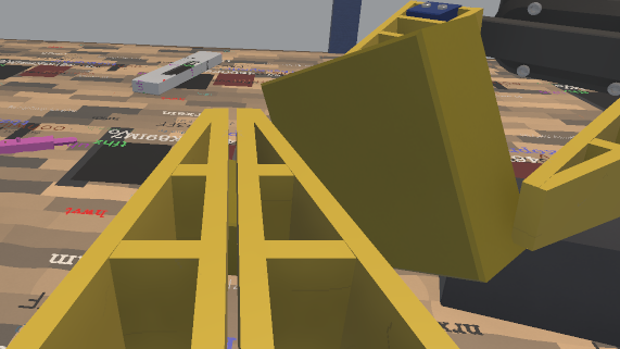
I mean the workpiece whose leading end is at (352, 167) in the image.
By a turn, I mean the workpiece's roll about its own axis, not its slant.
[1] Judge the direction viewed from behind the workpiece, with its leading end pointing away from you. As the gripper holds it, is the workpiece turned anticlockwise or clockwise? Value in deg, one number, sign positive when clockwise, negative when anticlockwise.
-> 24
